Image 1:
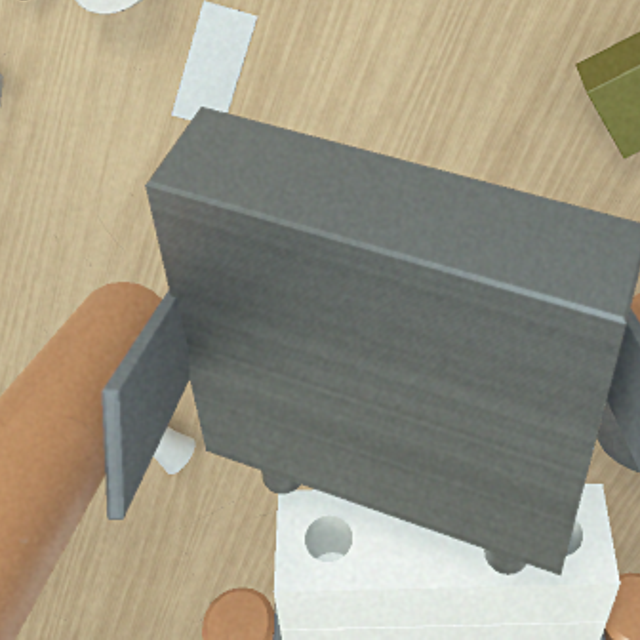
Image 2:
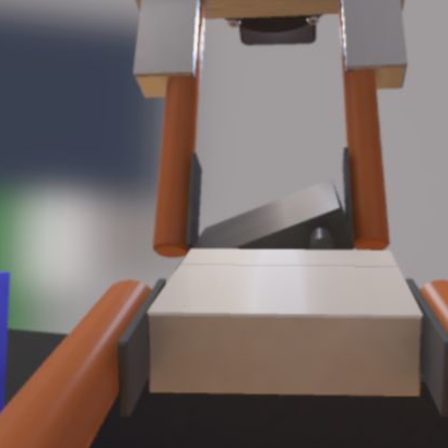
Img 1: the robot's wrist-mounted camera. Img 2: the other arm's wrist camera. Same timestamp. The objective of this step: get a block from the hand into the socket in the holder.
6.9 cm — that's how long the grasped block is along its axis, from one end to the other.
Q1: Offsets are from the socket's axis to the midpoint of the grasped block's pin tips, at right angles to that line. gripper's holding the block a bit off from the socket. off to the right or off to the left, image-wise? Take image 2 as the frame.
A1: to the left

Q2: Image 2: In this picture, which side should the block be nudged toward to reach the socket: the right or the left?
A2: It should be nudged toward the right.

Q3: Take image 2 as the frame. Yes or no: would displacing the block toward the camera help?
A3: Yes

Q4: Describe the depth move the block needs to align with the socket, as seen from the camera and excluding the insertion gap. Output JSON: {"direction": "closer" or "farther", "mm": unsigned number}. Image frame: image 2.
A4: {"direction": "closer", "mm": 1.5}
